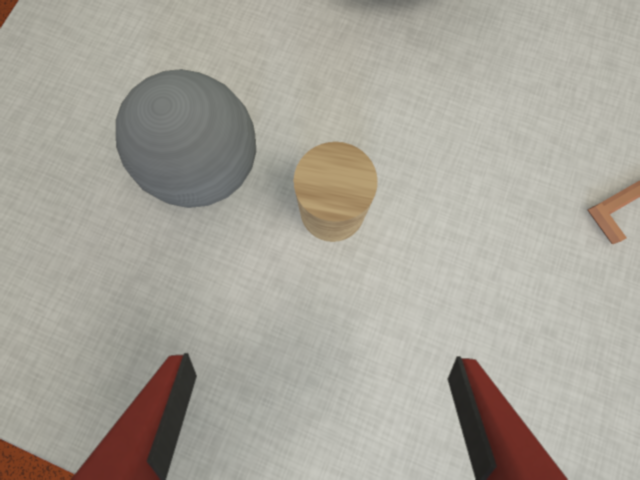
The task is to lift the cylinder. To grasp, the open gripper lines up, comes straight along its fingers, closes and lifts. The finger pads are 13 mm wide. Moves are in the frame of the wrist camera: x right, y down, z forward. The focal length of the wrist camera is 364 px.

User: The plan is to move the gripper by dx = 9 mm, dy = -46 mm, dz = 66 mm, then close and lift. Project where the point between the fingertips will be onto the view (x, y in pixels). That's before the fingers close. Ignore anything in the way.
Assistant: (338, 226)

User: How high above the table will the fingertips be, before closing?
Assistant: 45 mm

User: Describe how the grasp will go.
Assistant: A finger catches its edge, and pushes it aside.

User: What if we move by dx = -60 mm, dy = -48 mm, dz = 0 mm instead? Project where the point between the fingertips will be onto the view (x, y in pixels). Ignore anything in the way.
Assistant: (129, 211)

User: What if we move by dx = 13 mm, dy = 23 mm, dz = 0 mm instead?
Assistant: (363, 439)

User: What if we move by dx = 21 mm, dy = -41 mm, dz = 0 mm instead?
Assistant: (388, 235)

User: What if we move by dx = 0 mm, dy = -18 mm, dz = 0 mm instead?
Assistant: (321, 307)

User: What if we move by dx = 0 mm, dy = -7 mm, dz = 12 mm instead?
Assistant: (321, 333)

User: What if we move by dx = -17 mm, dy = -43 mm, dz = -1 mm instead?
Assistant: (266, 229)

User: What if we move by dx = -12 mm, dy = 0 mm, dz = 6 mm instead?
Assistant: (285, 359)

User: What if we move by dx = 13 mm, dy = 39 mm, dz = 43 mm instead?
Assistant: (351, 421)
